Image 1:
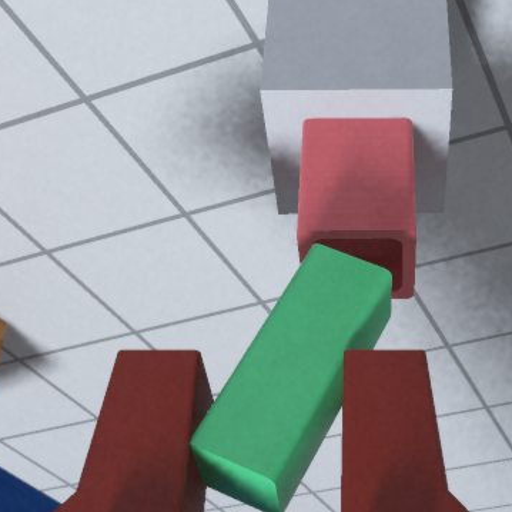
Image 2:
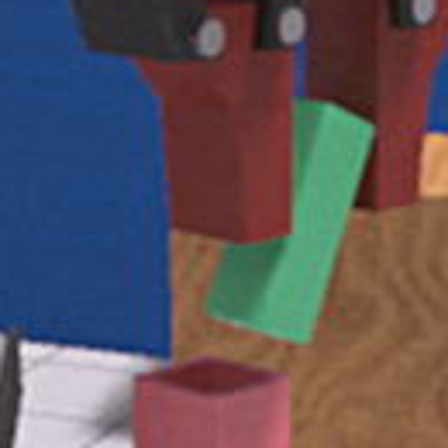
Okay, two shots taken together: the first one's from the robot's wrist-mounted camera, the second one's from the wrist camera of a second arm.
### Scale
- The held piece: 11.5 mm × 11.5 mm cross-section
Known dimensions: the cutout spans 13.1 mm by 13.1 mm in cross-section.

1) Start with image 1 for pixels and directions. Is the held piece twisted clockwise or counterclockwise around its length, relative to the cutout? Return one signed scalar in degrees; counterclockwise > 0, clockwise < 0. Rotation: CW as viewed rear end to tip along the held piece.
-1

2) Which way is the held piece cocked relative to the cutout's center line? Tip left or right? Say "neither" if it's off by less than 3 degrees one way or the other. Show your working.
Tip at (352, 282)
30 mm back along its center line: (242, 469)
If it were straight, that would be at (349, 490)
The difference has a component of 108.0 px left
At about 8.52 px/mm, that's 108.0 / 8.52 = 12.7 mm
Its rear end leans asin(12.7 / 30) = 25° that way, so its tip points right
=> Right

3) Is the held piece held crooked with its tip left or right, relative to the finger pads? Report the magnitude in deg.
Right, 25 degrees

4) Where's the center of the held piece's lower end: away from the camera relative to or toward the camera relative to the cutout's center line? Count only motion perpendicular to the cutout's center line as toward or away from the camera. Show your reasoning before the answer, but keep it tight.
Image 1: tip at (352, 282), cutout at (357, 266)
Image 2: tip at (255, 328), cutout at (210, 376)
Let g be the gap along the axis, d the offset away from image 1's camera, and s the offset to the right in image 1
s ≈ -0.7 mm
In image 1 it looks 2.1 mm out along the axis: 0.8 g + 0.6 d = 2.1
In image 2 it looks 6.2 mm across the axis (right is positive): -0.71 d - 0.71 s = 6.2
Solving: g = 8.6 mm, d = -8.0 mm
=> Toward
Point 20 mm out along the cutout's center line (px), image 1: (356, 386)
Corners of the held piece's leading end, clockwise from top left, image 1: (312, 241), (392, 271), (390, 320), (316, 291)
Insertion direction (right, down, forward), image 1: [-0.01, -0.83, 0.56]
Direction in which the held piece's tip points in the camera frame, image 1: [0.41, -0.75, 0.52]
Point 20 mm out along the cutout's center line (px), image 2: (211, 241)
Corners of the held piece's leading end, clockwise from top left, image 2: (199, 311), (260, 326), (310, 345), (250, 330)
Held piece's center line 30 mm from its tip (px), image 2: (318, 124)
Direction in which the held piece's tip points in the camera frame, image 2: [-0.30, 0.96, -0.01]
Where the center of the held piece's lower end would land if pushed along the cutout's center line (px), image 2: (254, 387)
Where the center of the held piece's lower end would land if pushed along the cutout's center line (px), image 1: (353, 231)

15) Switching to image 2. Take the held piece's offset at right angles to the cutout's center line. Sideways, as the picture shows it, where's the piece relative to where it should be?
Too far right

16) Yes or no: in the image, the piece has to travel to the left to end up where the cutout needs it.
Yes
